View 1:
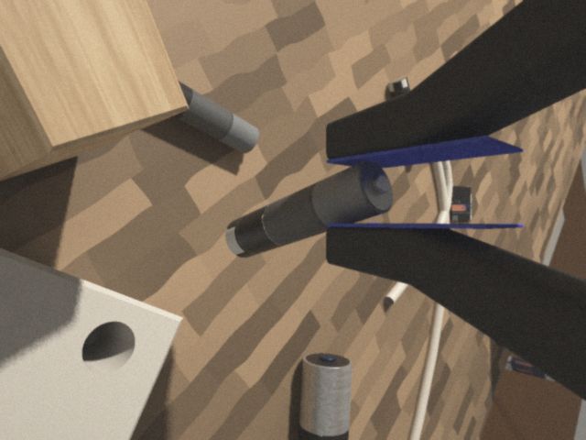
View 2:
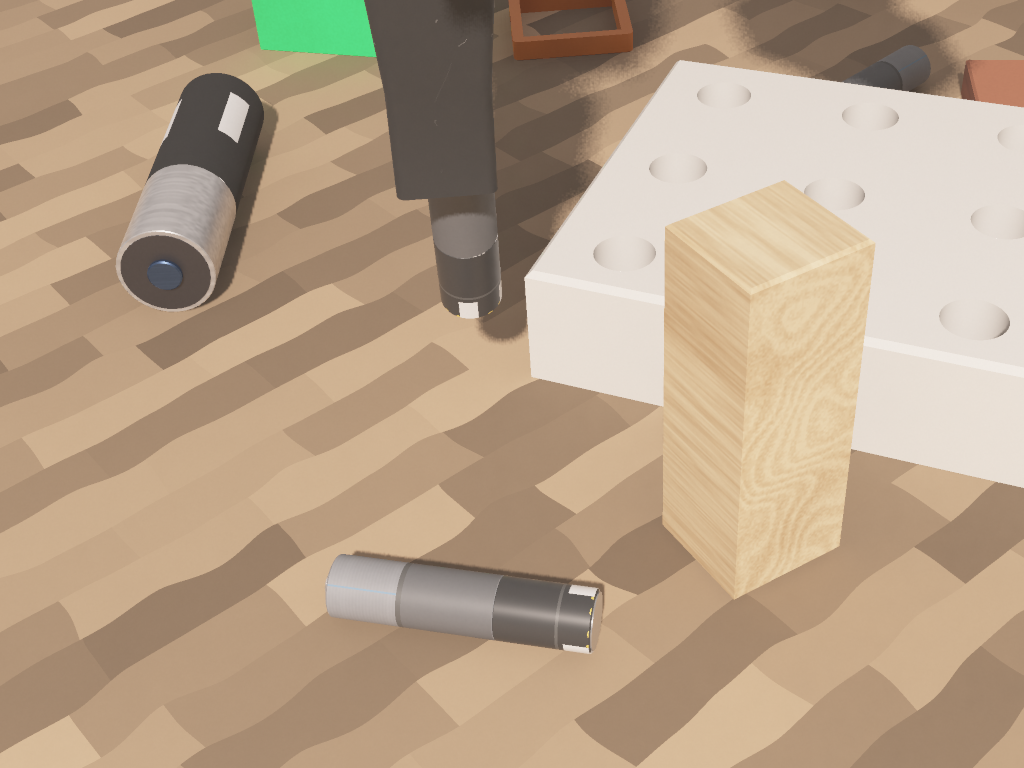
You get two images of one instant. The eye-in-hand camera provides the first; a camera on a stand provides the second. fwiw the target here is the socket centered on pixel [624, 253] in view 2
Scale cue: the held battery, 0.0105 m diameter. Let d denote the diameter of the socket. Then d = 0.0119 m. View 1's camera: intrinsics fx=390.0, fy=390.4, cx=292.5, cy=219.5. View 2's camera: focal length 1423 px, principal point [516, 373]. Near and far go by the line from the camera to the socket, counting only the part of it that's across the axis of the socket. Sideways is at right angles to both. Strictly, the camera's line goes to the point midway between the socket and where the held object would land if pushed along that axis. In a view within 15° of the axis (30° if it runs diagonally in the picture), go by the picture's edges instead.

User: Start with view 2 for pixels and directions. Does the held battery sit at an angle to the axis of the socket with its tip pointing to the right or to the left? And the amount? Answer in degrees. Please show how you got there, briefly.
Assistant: Tip at [471, 295]
20 mm back along its center line: [463, 216]
If it were straight, that would be at [461, 195]
The difference has a component of 1.9 px to the right
At about 6.23 px/mm, that's 1.9 / 6.23 = 0.3 mm
Its rear end leans asin(0.3 / 20) = 1° that way, so its tip points to the left
Answer: left, 1 deg
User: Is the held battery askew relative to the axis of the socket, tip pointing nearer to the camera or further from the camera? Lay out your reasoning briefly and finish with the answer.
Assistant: If it were straight, the held battery would be seen about 54° from end-on
It's seen about 39° from end-on
Its rear end leans 54 - 39 = 15° nearer to the camera, so its tip points further from the camera
Answer: further
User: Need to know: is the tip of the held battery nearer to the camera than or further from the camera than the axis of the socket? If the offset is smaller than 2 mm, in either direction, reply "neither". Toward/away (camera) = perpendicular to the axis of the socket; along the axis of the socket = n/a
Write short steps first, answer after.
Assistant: View 2: tip at [471, 295], socket at [624, 253]
View 1: tip at [241, 238], socket at [109, 347]
Let g be the gap along the axis, d the offset away from view 2's camera, and s the offset to the right in view 2
s ≈ -27.8 mm
In view 2 it looks -6.7 mm out along the axis: 0.82 g + 0.57 d + 0.04 s = -6.7
In view 1 it looks -38.2 mm across the axis (down is positive): 0.77 d + 0.63 s = -38.2
Solving: g = 11.9 mm, d = -26.9 mm
Answer: nearer
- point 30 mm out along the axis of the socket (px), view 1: [168, 386]
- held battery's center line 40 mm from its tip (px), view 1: [360, 192]
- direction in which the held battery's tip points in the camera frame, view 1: [-0.67, 0.26, 0.70]
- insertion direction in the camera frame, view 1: [-0.69, 0.00, 0.72]
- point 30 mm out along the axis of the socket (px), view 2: [622, 112]
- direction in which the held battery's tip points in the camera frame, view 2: [0.04, 0.59, 0.81]
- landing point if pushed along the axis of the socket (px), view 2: [476, 347]
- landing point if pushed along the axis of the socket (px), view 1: [217, 237]
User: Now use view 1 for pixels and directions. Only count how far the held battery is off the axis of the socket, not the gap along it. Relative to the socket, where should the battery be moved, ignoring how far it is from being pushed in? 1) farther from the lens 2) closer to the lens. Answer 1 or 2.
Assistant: 2
